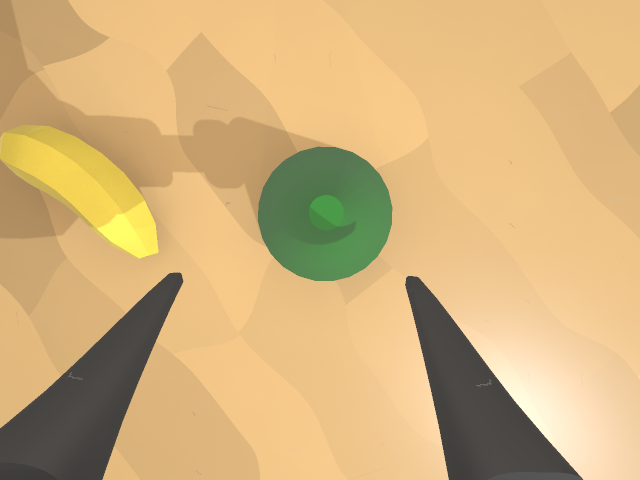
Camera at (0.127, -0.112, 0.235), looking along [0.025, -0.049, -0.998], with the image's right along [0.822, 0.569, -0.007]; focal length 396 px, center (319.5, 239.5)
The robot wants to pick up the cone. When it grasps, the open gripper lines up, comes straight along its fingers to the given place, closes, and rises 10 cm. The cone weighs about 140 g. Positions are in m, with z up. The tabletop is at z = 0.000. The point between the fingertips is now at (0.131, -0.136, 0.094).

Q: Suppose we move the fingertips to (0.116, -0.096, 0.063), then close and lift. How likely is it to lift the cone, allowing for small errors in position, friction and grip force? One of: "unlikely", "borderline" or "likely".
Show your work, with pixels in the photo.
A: Open fingertips: (232, 171) and (417, 174)
Their height above the table: 0.063 m
Way in: clear.
The fingers overlap it by 0.021 m from their tips.
They meet a corner or a slope.
That's too steep for friction to hold.
Answer: unlikely
